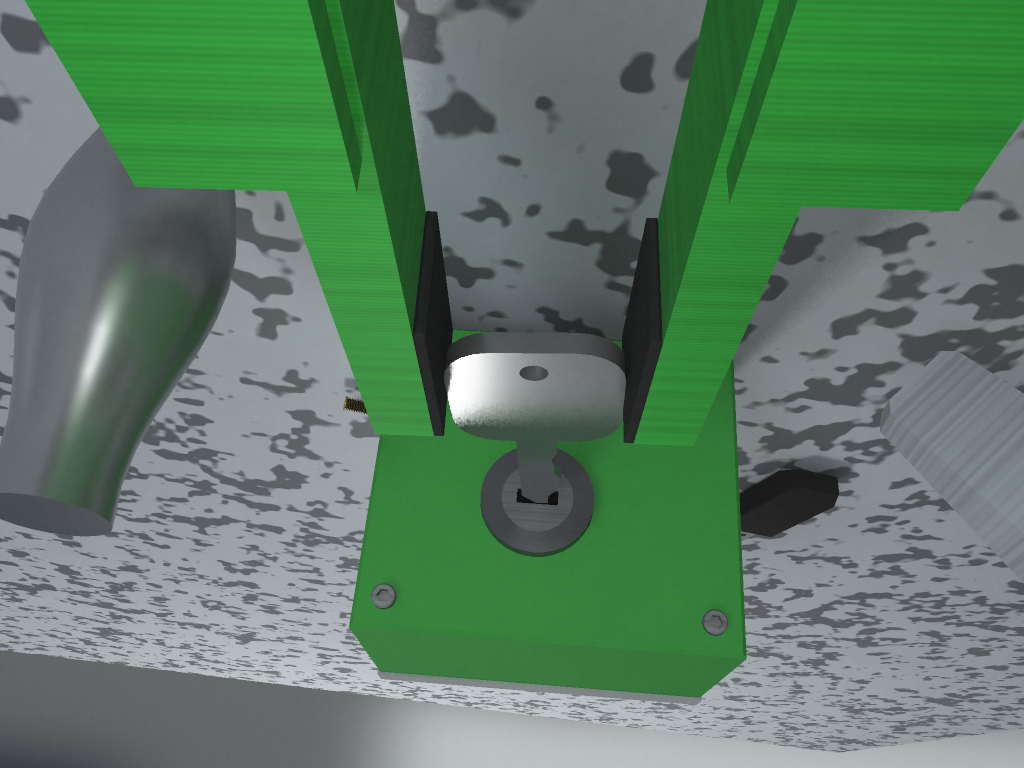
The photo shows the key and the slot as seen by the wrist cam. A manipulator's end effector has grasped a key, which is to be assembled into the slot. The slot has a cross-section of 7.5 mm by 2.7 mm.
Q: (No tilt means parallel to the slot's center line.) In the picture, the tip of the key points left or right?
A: right
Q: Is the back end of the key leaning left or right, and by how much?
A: Left, 4°
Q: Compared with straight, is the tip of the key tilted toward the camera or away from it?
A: The tip is tilted 3° toward the camera.
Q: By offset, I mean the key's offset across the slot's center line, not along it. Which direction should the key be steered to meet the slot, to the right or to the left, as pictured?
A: It should be steered to the left.
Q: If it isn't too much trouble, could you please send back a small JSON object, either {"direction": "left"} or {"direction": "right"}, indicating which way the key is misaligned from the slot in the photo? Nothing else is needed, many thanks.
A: {"direction": "right"}
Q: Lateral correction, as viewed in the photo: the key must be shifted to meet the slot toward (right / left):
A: Left
